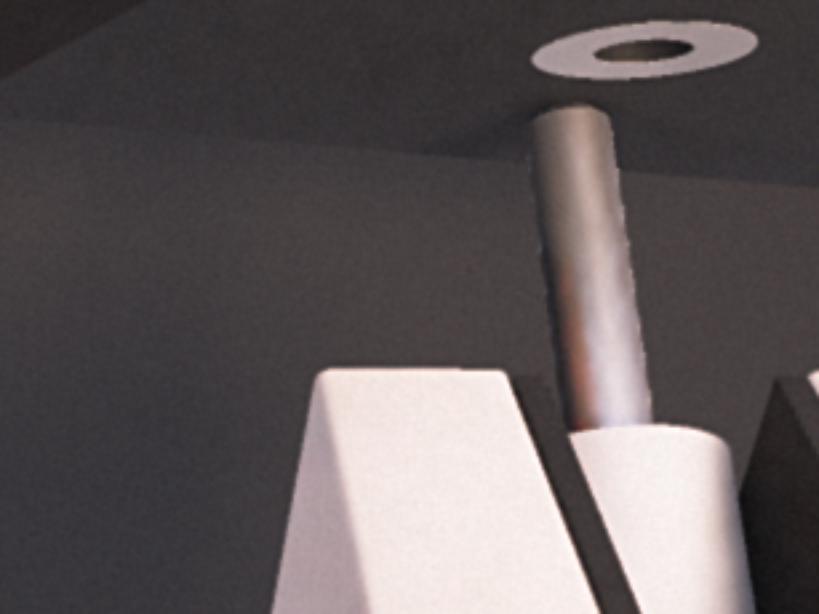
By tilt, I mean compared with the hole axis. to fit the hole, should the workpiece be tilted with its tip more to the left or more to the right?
right
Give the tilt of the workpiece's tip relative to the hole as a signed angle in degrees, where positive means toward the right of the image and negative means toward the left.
-4.3°
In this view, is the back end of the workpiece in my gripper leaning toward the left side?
No
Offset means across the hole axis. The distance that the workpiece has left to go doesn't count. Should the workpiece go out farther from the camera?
No
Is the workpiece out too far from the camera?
Yes
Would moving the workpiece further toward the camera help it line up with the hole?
Yes
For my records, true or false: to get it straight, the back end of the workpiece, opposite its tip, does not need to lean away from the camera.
False
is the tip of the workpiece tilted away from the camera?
yes
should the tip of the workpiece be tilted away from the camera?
no
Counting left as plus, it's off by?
3.6 mm
